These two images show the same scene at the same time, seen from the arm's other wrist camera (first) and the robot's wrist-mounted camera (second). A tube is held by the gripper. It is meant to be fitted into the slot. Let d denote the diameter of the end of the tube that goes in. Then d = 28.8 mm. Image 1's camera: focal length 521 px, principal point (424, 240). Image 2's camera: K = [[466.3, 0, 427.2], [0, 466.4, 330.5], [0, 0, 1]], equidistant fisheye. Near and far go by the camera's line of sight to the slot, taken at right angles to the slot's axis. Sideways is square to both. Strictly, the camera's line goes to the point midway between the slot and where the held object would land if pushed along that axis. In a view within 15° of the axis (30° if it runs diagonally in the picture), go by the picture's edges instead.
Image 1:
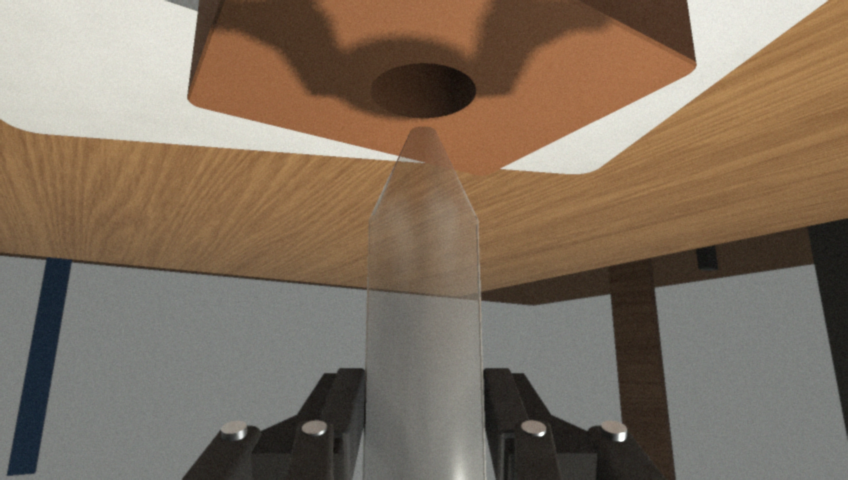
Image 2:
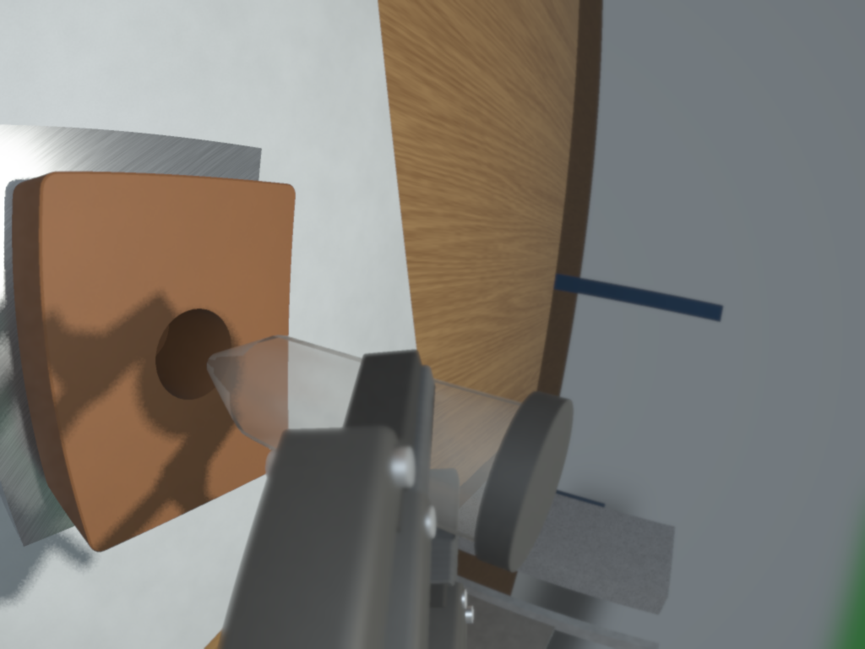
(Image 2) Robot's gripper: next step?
It's lined up and straight, so guide it straight in.
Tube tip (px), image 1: (423, 132)
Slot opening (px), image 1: (423, 93)
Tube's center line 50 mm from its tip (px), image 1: (423, 314)
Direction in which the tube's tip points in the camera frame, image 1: [0.00, -0.97, 0.25]
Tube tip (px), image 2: (216, 364)
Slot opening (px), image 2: (195, 354)
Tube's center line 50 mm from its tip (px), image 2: (342, 416)
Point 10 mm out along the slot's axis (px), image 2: (212, 362)
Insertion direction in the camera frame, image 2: [-0.86, -0.20, 0.46]
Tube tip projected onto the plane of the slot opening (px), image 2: (195, 355)
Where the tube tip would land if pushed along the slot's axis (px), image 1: (423, 93)
